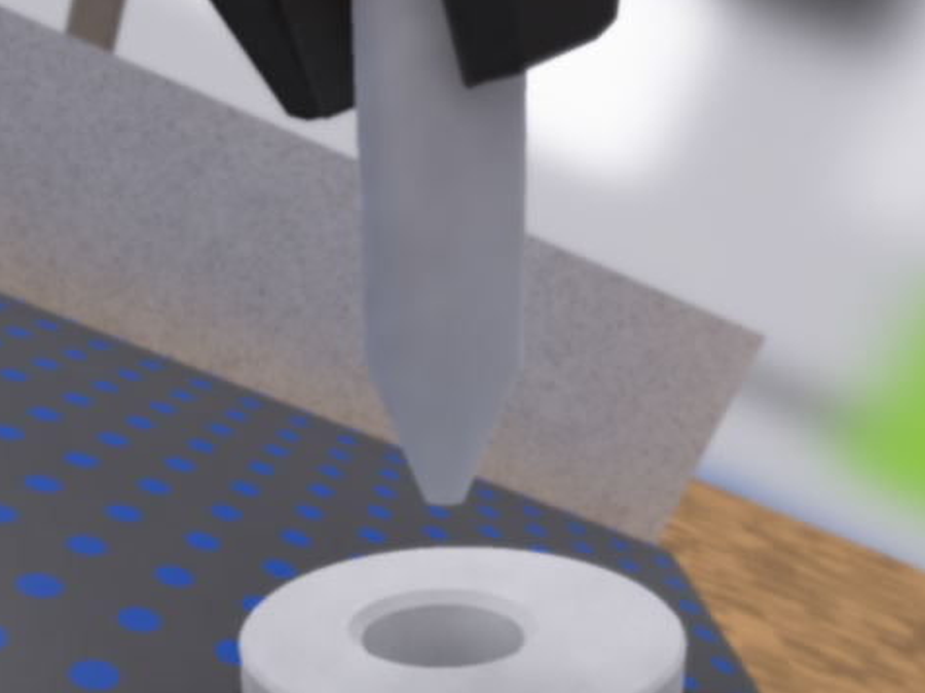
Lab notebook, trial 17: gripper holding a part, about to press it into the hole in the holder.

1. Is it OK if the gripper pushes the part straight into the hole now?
Yes. It's lined up and straight, so guide it straight in.
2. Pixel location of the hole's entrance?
(443, 623)
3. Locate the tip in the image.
(444, 500)
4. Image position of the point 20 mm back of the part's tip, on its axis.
(443, 293)
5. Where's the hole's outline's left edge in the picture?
(361, 624)
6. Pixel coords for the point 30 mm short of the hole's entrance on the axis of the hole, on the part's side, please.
(441, 328)
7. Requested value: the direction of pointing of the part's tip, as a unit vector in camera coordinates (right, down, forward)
[0.00, 0.97, 0.25]
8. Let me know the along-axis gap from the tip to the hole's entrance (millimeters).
13
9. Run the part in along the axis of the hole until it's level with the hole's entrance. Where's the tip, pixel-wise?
(445, 623)
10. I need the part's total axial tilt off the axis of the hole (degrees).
0.1
